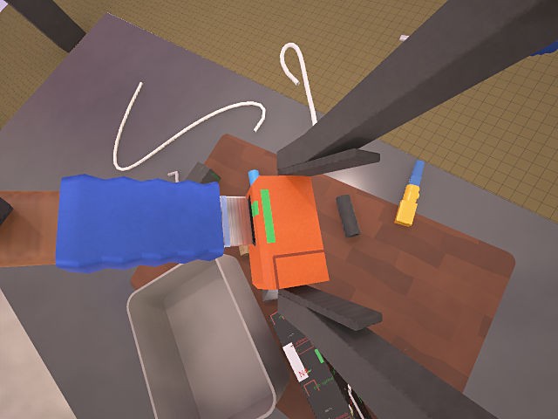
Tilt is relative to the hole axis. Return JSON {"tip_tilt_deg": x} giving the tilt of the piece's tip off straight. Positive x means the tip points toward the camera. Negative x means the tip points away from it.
{"tip_tilt_deg": -12}

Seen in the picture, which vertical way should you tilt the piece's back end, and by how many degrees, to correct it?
Down, 3°
